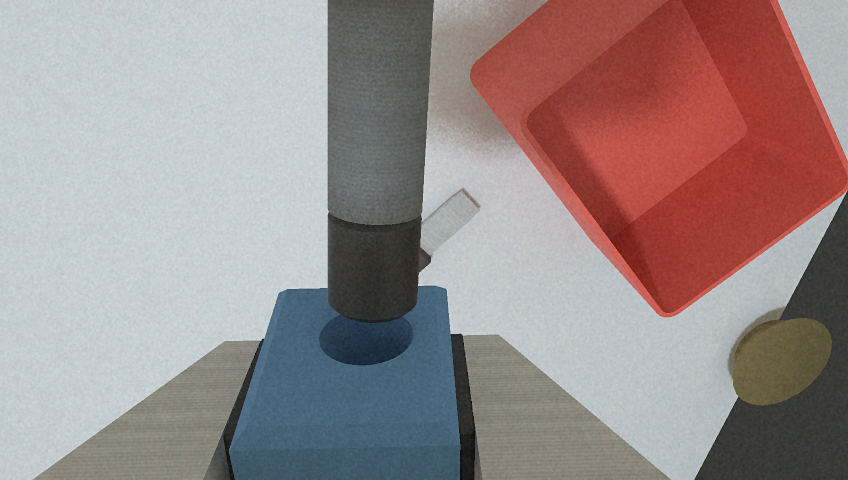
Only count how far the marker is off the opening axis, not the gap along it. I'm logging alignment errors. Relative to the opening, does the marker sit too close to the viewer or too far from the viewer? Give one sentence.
It sits too far from the viewer.
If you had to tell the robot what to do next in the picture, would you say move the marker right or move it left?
I'd say move it left.
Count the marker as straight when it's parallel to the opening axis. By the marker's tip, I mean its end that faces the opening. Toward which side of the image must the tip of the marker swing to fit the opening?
Right
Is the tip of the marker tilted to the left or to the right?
The tip is tilted to the left.
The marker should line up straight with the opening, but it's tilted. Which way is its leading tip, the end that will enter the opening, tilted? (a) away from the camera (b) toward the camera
b
